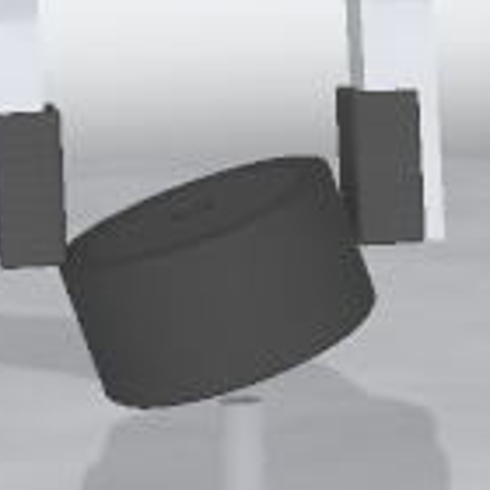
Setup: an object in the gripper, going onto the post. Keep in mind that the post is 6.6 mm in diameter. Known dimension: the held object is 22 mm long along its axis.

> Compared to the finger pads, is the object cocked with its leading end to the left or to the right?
Right

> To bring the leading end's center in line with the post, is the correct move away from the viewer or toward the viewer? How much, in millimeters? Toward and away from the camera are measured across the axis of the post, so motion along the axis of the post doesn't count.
Hard to tell from this view: probably between 5 mm toward and 7 mm away. I'd look again from closer, or from another side.

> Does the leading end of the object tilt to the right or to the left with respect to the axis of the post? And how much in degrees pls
Right, 17°

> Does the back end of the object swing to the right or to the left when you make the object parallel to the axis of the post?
Right

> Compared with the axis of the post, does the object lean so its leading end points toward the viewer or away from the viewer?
Away

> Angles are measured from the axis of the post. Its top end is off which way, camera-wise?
Toward the camera.
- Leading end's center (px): (241, 346)
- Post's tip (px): (240, 400)
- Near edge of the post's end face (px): (240, 404)
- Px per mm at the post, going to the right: 6.7
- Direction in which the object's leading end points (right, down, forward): [0.34, 0.93, 0.12]
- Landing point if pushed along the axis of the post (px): (244, 403)
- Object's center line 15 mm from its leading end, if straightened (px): (236, 246)
